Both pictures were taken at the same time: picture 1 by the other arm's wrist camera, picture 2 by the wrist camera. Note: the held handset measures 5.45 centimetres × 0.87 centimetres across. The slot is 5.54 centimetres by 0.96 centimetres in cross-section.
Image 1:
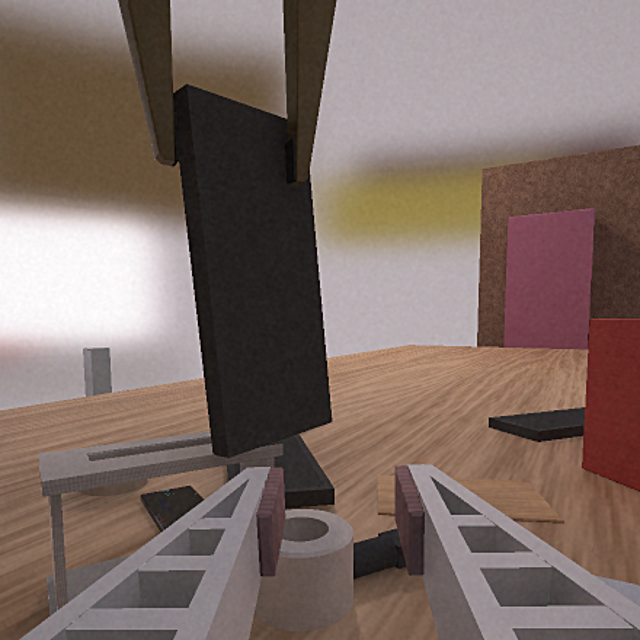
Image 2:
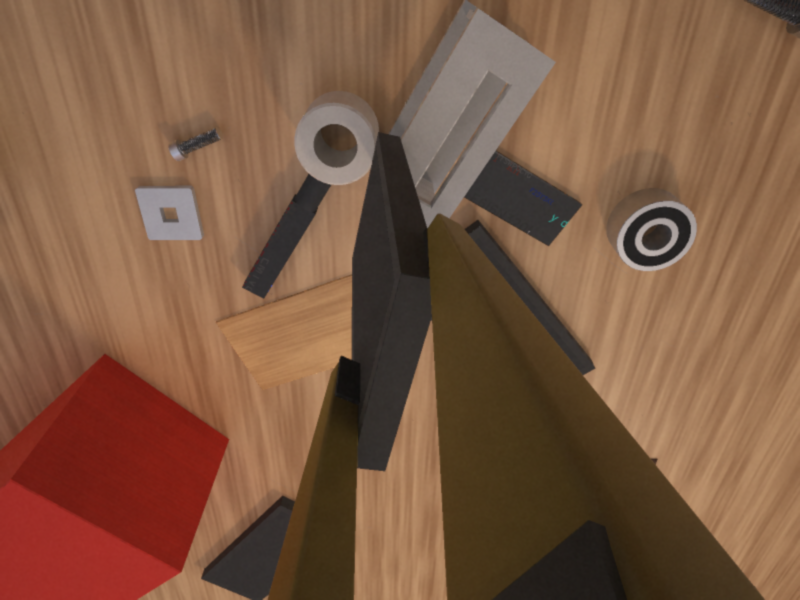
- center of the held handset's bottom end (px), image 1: (278, 437)
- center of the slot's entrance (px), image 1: (170, 445)
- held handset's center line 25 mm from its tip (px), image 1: (271, 372)
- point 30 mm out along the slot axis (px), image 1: (167, 365)
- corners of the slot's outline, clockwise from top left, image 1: (87, 453), (235, 433), (244, 438), (90, 460)
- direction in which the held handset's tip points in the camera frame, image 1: [0.09, 0.99, 0.10]
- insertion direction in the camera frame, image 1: [0.01, 0.99, 0.10]
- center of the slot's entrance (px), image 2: (457, 143)
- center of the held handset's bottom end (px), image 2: (374, 200)
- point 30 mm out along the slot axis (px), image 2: (465, 168)
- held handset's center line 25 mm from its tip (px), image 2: (376, 223)
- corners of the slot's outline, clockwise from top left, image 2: (488, 71), (510, 85), (430, 206), (411, 195)
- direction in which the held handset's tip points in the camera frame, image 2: [-0.07, -0.50, 0.86]
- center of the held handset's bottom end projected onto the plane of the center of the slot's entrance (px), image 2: (374, 198)
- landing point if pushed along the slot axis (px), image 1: (278, 442)
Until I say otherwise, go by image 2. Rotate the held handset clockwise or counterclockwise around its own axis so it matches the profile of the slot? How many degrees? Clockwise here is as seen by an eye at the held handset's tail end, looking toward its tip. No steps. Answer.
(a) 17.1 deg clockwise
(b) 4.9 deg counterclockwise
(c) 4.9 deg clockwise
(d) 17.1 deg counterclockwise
a
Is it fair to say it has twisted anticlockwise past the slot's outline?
Yes
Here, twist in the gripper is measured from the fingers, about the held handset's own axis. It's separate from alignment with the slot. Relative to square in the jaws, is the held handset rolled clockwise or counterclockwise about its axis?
counterclockwise
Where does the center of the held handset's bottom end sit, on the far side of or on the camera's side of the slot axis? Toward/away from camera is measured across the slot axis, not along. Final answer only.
far side
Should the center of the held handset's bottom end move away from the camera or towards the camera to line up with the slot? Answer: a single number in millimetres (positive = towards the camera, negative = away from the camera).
21
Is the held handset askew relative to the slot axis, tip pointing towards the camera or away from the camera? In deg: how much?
1.8 deg away
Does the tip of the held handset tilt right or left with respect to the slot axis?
left
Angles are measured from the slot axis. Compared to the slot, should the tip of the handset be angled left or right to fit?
Right.
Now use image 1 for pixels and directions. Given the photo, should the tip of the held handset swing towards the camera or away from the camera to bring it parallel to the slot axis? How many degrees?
1.2 deg away
